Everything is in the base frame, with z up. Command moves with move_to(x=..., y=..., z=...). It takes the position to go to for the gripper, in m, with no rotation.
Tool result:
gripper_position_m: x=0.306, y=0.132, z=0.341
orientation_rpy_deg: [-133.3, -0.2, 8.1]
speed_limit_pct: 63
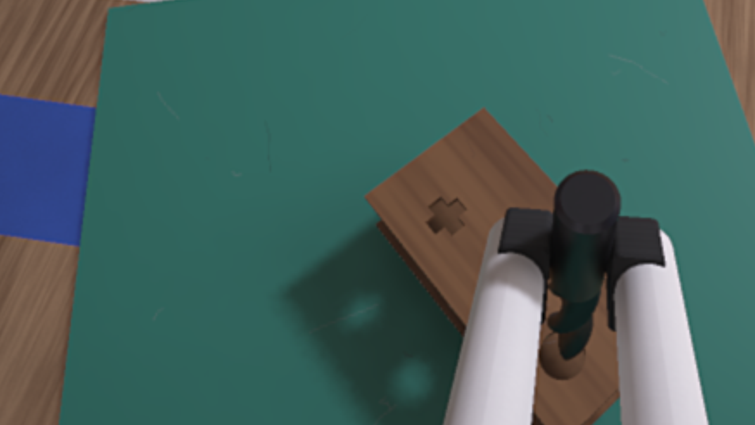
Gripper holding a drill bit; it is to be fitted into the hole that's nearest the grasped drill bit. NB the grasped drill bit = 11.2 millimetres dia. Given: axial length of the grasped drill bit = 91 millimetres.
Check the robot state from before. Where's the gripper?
x=0.306, y=0.132, z=0.341
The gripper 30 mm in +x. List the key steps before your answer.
Now at x=0.306, y=0.132, z=0.341
Move by x=0.030, y=0.000, z=0.000
x: 0.306 + 0.030 = 0.336
y: 0.132 + 0.000 = 0.132
z: 0.341 + 0.000 = 0.341
Answer: move_to(x=0.336, y=0.132, z=0.341)
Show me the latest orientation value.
[-133.3, -0.2, 8.1]
